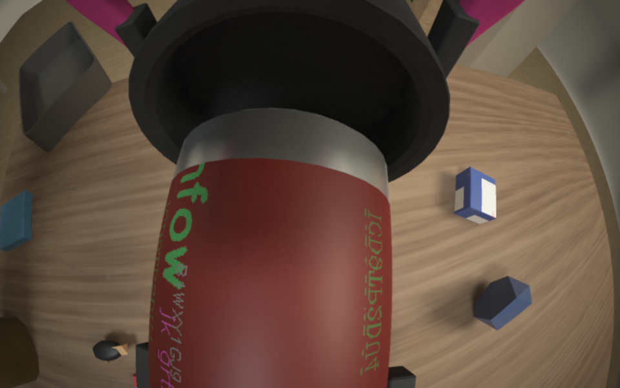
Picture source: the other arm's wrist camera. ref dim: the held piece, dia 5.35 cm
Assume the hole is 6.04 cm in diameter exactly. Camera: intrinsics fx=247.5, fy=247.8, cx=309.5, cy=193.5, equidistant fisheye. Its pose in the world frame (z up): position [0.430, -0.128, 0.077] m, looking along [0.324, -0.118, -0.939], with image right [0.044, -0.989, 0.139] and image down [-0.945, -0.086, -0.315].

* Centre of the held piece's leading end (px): (282, 170)
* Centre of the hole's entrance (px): (283, 141)
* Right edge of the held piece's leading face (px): (371, 180)
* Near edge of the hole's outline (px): (298, 18)
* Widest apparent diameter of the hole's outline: 272 px
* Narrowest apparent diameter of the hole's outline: 175 px
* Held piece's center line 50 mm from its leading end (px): (267, 368)
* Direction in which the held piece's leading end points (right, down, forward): [0.05, -0.93, 0.37]
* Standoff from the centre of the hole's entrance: 1 mm
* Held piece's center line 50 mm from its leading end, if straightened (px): (270, 368)
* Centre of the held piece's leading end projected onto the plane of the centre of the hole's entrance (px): (283, 167)
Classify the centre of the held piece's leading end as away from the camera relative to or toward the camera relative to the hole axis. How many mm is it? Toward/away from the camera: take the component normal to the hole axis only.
Away, 12 mm
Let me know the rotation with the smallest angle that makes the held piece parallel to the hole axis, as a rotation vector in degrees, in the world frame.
[0, 0, 1]
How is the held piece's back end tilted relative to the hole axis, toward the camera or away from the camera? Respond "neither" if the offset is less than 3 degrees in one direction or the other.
neither
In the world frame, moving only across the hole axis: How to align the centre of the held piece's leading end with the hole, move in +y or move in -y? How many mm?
0 mm
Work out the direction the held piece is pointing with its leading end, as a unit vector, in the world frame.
[1.00, -0.01, -0.05]
